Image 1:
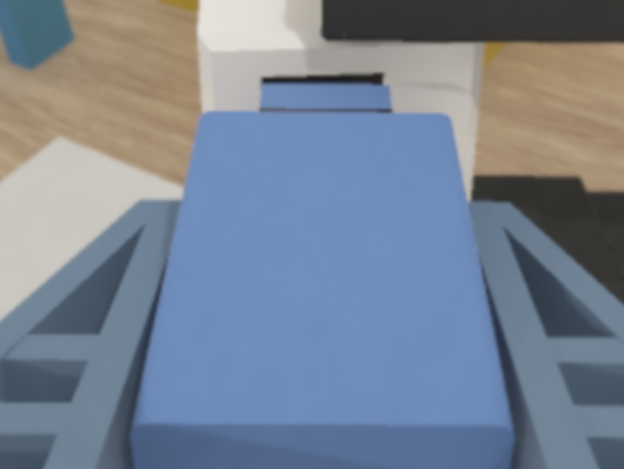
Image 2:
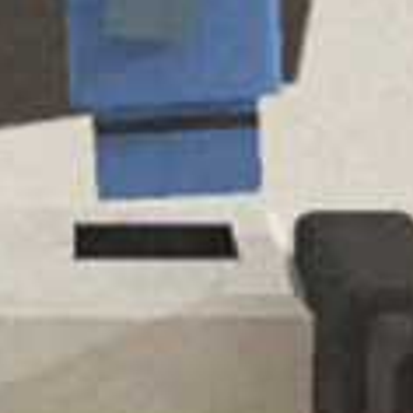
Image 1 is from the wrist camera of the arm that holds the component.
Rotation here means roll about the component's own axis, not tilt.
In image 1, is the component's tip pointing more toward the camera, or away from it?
away

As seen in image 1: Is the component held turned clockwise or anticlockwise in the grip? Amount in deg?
0 deg
